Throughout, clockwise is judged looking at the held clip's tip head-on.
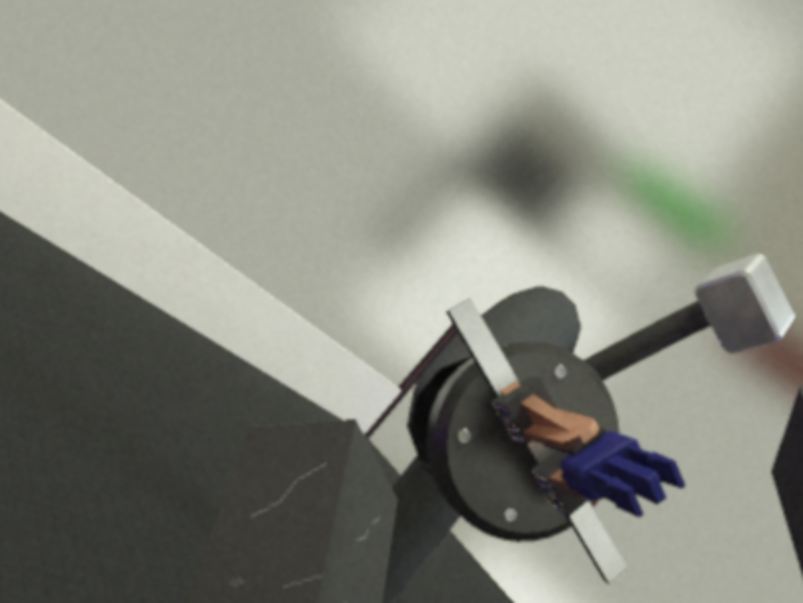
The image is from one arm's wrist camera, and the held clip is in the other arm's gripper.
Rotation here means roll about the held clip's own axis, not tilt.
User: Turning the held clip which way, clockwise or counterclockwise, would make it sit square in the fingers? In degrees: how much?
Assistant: 5° counterclockwise
